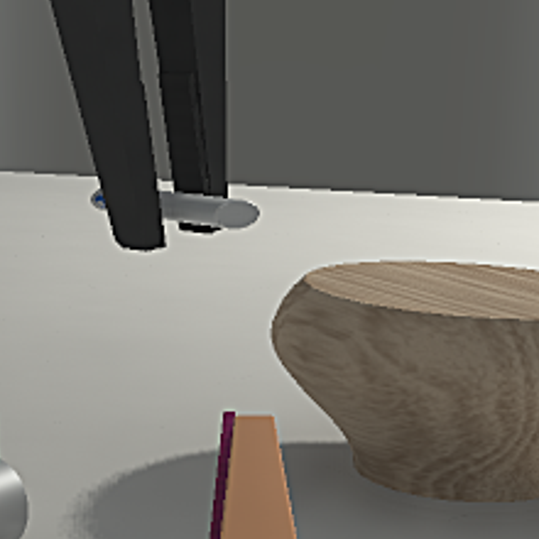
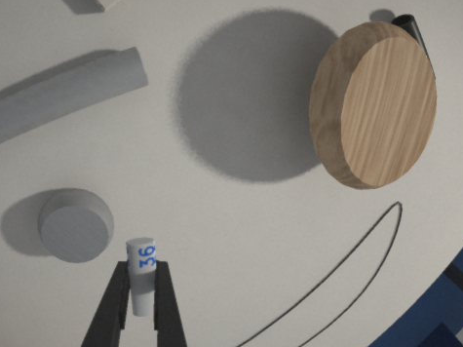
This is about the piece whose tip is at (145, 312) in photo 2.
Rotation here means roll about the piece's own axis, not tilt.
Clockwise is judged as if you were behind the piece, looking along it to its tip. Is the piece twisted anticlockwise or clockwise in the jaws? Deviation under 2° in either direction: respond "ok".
Anticlockwise
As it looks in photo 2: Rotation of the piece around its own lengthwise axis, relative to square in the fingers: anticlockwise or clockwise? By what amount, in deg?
Anticlockwise, 10.5°
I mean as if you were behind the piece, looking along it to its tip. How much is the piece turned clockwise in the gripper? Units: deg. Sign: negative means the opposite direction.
-10.5
